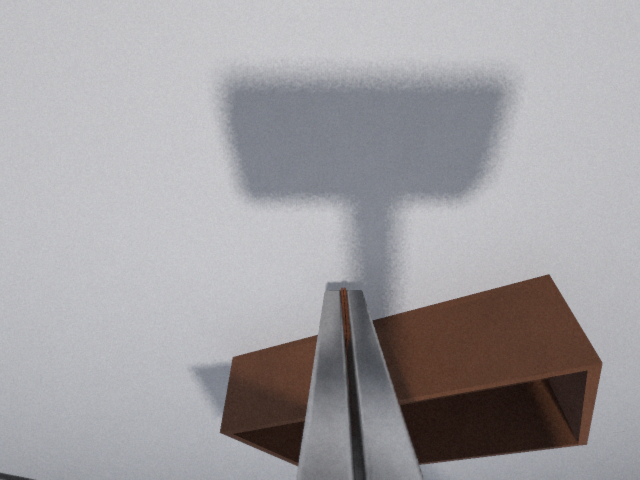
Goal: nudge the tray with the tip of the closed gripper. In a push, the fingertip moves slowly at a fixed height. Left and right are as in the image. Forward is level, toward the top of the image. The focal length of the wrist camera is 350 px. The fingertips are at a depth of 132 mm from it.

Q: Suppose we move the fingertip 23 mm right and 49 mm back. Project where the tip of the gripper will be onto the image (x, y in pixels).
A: (385, 358)

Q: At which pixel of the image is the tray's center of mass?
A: (405, 388)

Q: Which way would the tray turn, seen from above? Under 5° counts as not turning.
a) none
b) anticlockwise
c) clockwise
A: a
